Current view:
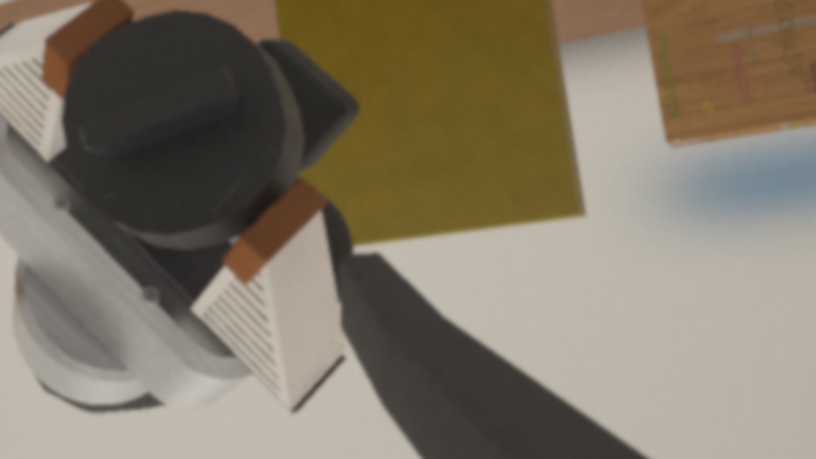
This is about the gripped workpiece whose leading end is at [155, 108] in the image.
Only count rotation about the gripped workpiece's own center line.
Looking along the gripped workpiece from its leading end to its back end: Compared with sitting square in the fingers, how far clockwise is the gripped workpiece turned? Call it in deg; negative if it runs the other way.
+24.9
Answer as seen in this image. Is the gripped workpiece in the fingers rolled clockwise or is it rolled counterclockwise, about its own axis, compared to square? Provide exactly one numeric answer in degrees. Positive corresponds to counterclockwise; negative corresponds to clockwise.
-24.9
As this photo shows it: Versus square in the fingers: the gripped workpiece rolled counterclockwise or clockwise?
clockwise
